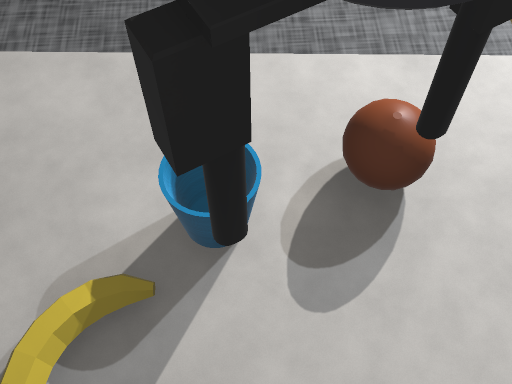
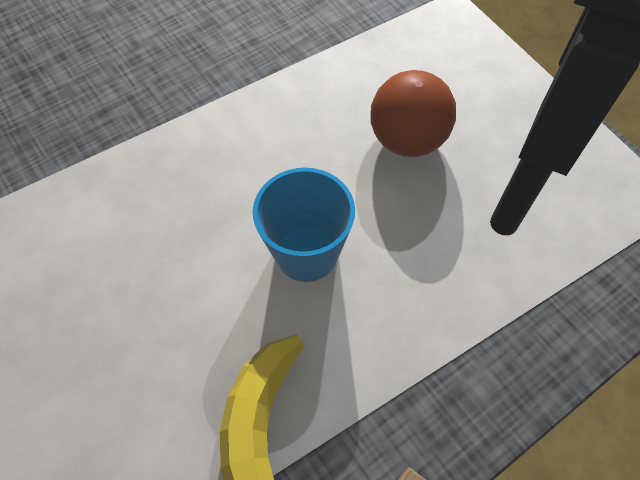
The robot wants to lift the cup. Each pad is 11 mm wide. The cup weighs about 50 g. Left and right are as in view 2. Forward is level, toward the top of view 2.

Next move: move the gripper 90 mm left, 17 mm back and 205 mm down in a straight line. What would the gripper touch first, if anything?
Nothing
